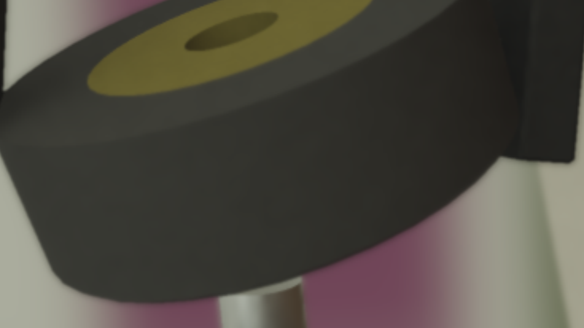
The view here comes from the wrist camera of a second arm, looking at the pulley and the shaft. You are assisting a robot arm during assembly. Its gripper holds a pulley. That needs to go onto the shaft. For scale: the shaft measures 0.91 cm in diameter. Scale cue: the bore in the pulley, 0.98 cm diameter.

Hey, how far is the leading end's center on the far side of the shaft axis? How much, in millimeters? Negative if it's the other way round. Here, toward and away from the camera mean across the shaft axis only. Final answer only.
0.3
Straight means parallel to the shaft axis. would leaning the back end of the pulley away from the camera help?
yes
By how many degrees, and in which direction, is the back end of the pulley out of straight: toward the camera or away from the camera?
10°, toward the camera
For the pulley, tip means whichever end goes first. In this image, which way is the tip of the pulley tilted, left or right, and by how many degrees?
Right, 13 degrees
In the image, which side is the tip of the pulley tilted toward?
Right
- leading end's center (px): [282, 178]
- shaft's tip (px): [259, 282]
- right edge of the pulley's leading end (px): [514, 103]
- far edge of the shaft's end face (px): [259, 271]
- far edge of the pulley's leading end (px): [265, 107]
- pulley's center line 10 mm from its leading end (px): [252, 90]
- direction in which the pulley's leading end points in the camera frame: [0.29, 0.87, 0.41]
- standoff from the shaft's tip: 10.9 mm
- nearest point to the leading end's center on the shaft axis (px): [248, 182]
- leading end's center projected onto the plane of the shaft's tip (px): [293, 278]
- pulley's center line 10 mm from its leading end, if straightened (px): [272, 82]
